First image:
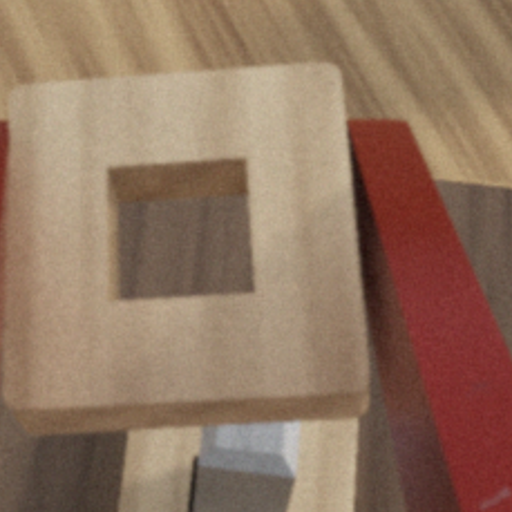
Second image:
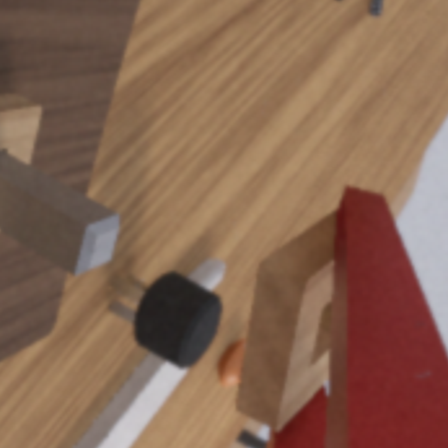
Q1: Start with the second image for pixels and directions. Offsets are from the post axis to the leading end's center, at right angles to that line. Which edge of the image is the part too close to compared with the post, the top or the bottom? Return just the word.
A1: top

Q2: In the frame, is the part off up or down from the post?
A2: up

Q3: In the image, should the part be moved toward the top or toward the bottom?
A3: Bottom

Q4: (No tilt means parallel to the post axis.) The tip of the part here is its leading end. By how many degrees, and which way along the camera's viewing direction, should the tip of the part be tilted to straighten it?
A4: 8° toward the camera

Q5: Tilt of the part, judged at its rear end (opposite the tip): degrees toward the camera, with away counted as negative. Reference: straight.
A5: 8°

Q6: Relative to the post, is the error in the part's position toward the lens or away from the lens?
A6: Toward the lens

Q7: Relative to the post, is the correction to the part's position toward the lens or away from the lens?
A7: Away from the lens

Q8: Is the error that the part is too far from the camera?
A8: No

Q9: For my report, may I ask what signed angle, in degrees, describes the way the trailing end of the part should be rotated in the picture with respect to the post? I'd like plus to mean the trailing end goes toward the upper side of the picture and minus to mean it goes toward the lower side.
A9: -3°

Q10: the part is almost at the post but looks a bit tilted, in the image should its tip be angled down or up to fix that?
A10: its tip should be angled up.

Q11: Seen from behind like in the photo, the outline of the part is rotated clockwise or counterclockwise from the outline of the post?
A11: counterclockwise

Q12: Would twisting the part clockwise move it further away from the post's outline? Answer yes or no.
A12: No
